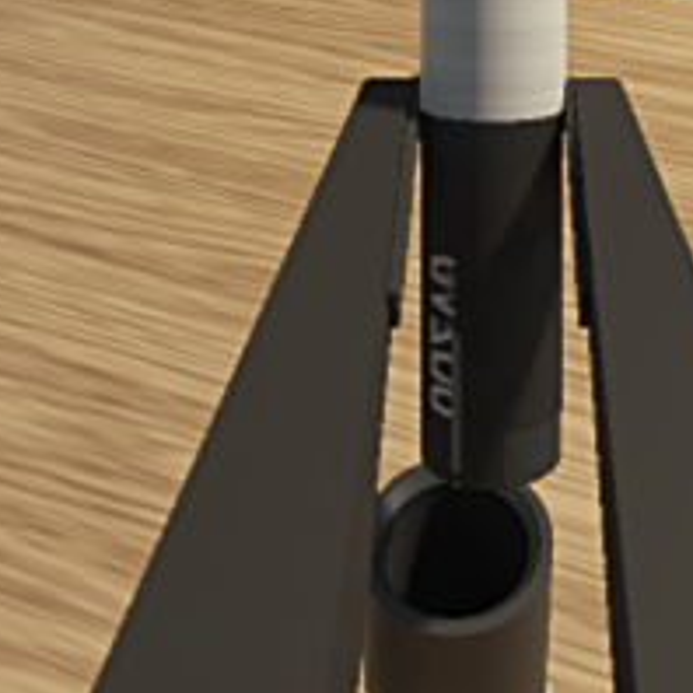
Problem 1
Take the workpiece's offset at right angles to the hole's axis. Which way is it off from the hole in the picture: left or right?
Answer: Right
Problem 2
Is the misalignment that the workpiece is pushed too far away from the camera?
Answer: No
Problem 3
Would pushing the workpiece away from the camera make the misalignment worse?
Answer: No
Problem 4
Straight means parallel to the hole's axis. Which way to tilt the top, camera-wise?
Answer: Toward the camera.
